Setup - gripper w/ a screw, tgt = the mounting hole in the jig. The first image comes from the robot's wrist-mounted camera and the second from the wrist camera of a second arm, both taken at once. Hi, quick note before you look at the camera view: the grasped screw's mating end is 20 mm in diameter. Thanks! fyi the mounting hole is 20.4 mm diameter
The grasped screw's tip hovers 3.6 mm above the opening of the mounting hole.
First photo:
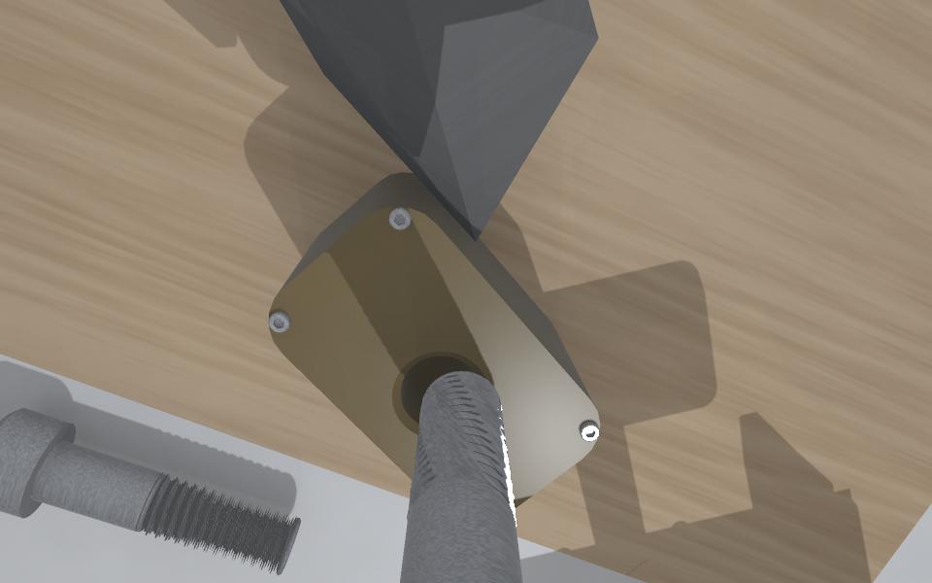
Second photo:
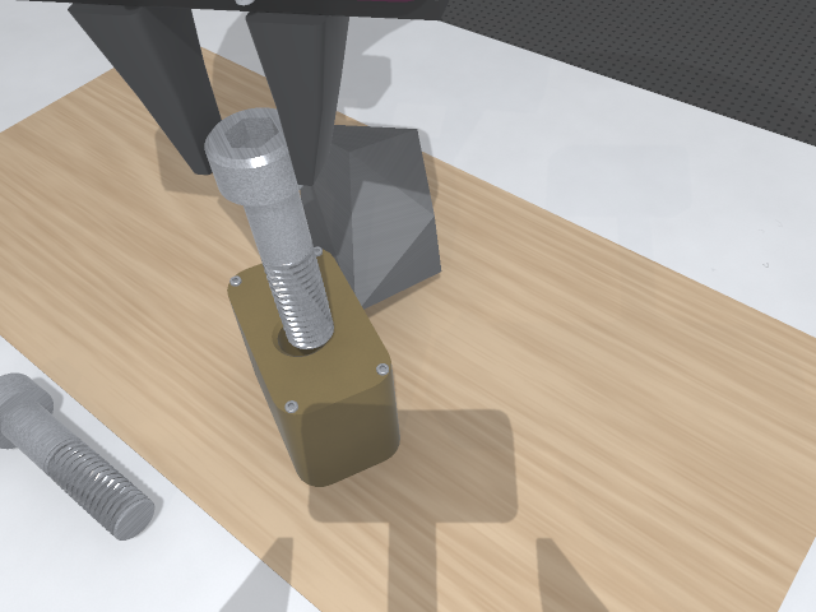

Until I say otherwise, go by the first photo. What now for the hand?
Tilt the screw's back end 3° right, pivoting on its leading end. Move the screw 4.9 mm left and 1.2 mm to the near side. Then push it straight in.
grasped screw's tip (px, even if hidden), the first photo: [461, 406]
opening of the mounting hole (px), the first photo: [440, 396]
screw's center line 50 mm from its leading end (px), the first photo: [461, 534]
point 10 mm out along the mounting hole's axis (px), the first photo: [441, 415]
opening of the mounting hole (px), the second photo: [301, 333]
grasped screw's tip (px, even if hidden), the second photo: [310, 331]
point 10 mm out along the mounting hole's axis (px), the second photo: [297, 317]
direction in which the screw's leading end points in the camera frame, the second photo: [0.09, 0.67, 0.74]
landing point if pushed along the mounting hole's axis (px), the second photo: [311, 336]
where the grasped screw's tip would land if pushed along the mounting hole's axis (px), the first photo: [460, 399]
